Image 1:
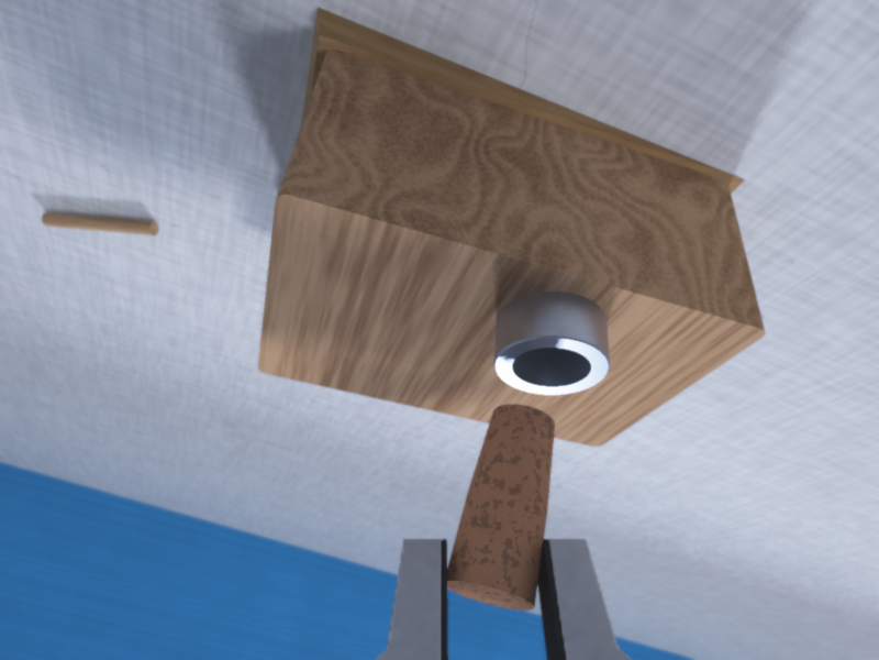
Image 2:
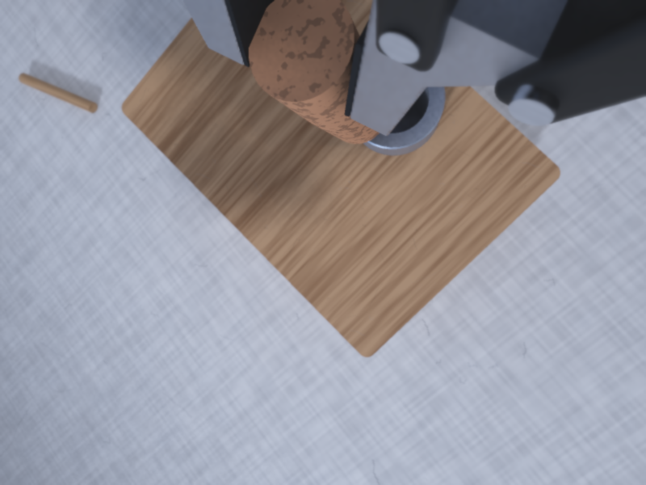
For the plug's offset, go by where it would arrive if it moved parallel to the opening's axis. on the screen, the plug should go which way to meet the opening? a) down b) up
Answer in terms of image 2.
b
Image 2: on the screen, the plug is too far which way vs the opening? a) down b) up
a
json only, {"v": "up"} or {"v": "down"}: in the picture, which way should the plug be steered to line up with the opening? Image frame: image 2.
{"v": "up"}
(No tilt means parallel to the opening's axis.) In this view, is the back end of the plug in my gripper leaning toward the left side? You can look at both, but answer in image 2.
Yes
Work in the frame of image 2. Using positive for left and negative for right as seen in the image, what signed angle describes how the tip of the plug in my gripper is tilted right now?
-9°
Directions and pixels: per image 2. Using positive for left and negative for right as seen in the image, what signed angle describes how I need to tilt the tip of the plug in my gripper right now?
9°
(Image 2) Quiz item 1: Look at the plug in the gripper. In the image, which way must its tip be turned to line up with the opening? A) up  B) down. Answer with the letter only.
A
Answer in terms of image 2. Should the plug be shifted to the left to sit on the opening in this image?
No
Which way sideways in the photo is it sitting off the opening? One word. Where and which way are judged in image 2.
left
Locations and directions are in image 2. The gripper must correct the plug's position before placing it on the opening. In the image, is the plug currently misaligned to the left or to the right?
To the left
